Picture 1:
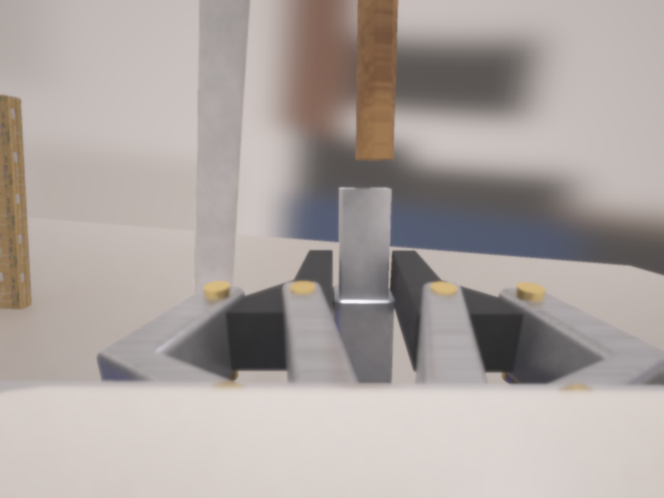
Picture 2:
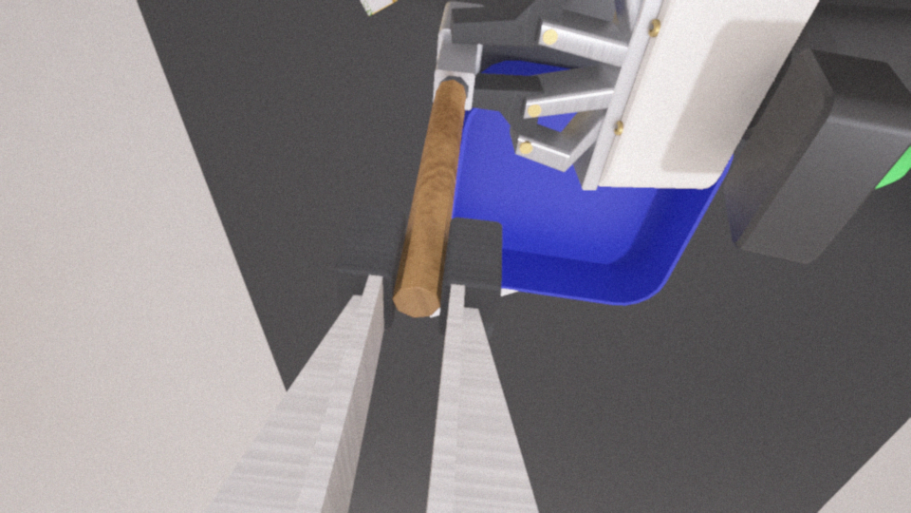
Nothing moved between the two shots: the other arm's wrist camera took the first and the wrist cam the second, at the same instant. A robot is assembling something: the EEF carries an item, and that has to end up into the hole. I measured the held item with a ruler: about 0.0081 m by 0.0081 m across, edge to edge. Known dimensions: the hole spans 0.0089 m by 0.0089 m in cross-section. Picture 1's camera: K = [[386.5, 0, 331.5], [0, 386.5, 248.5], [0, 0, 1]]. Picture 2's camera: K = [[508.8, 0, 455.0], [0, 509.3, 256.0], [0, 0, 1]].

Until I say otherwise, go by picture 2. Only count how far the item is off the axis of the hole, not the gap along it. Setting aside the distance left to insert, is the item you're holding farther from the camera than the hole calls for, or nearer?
Nearer

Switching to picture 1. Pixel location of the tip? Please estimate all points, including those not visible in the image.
[374, 159]

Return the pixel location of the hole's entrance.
[363, 188]

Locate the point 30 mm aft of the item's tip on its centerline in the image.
[377, 18]

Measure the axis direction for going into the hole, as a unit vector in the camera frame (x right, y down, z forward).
[0.00, 0.98, 0.19]

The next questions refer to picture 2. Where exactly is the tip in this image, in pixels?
[451, 93]

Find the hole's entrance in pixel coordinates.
[453, 90]

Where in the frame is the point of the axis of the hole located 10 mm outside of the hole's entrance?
[450, 107]

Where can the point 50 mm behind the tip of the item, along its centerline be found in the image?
[432, 207]

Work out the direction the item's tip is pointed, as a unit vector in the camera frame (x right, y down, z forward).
[0.07, -0.71, 0.70]

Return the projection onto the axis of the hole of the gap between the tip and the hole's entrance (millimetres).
7 mm

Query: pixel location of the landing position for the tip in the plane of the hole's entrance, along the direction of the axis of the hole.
[452, 82]

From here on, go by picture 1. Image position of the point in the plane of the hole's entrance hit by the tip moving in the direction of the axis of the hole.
[373, 188]

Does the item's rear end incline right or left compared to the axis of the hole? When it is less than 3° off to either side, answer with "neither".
neither
